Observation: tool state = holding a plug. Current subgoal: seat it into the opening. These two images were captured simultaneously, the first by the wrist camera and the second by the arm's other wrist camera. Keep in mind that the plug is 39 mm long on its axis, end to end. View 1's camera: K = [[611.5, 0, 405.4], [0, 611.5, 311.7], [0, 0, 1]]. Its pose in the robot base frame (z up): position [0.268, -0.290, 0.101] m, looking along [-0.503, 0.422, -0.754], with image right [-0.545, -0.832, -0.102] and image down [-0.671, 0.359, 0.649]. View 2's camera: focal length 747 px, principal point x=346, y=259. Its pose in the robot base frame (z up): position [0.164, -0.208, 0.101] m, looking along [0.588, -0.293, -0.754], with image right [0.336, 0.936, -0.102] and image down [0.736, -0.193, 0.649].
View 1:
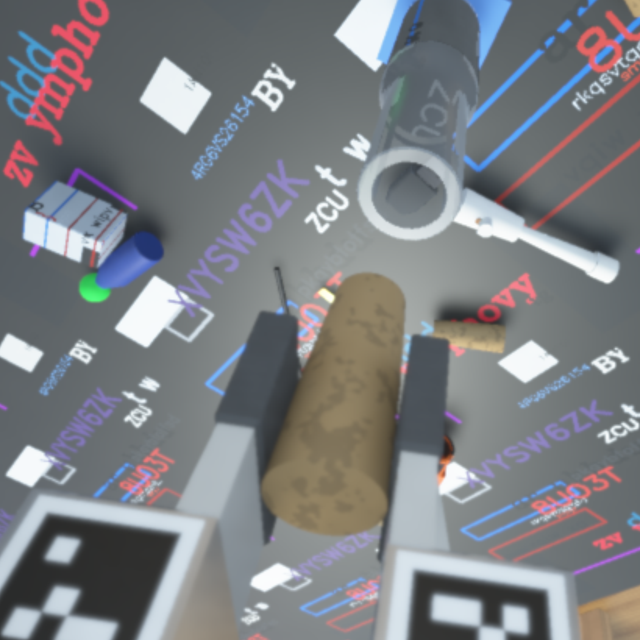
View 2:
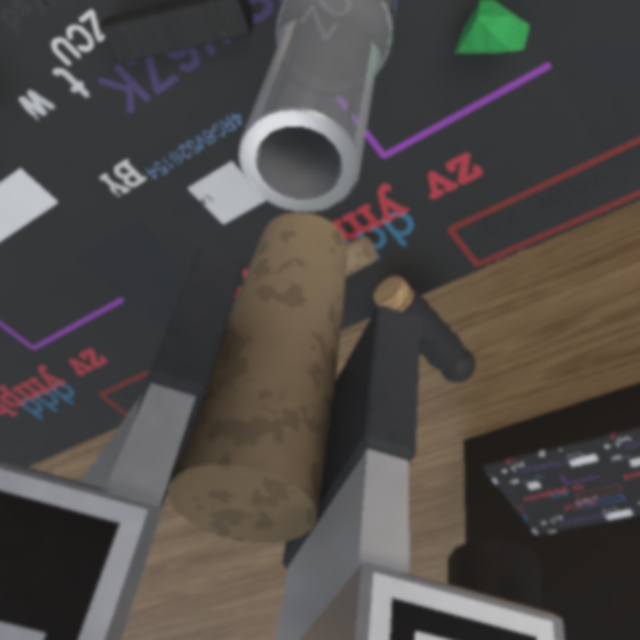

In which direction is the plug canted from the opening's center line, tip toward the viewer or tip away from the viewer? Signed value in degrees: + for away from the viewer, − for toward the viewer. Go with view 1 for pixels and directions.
2.6
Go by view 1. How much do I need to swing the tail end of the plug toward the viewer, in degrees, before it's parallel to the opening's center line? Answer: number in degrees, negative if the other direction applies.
-2.6
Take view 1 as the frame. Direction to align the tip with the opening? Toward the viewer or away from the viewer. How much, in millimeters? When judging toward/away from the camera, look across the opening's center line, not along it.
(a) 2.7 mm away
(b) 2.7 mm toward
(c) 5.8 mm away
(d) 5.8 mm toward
d
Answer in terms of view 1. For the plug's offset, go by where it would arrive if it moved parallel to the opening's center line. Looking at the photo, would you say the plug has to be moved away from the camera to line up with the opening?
No
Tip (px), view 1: x=370, y=301
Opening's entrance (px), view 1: x=408, y=196
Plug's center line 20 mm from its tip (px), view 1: x=350, y=386
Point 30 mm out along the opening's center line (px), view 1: x=390, y=294
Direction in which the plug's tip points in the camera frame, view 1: [0.09, -0.61, 0.78]
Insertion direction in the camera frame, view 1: [0.10, -0.65, 0.75]
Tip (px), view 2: x=304, y=246
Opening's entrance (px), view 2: x=298, y=163
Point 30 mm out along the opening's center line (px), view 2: x=265, y=284
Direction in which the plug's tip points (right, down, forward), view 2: [0.12, -0.68, 0.72]
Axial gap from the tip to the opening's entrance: 26.1 mm
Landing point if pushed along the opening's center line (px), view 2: x=327, y=144
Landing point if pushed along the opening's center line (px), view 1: x=389, y=218
